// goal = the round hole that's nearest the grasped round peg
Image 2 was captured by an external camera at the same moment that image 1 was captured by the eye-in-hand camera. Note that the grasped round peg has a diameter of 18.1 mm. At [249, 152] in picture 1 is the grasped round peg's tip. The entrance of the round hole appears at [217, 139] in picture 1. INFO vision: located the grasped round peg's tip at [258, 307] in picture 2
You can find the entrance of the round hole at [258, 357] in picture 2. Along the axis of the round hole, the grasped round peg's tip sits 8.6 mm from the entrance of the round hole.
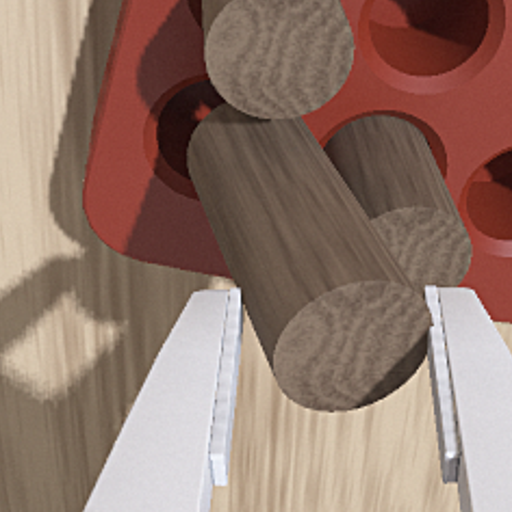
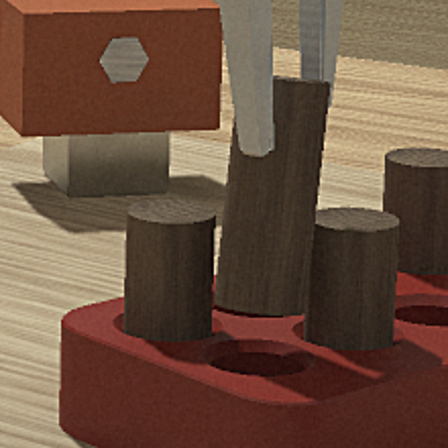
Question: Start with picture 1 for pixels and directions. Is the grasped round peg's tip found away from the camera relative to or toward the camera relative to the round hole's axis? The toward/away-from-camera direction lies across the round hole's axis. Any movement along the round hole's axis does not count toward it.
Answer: Toward
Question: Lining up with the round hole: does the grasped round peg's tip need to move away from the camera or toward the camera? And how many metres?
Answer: Away, 0.002 m
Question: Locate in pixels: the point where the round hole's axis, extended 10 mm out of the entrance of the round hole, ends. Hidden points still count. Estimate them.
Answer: [219, 173]
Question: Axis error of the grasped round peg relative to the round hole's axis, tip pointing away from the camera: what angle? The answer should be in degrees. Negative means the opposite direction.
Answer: 0
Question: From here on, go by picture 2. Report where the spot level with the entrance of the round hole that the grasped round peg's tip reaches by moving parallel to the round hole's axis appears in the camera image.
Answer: [257, 349]
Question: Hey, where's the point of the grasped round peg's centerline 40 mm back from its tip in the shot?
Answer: [281, 106]
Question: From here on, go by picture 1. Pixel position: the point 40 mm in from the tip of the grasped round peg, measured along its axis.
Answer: [338, 318]
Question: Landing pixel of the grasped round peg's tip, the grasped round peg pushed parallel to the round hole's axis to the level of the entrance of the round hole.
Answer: [245, 124]
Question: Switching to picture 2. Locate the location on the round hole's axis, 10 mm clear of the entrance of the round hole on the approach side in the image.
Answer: [260, 308]
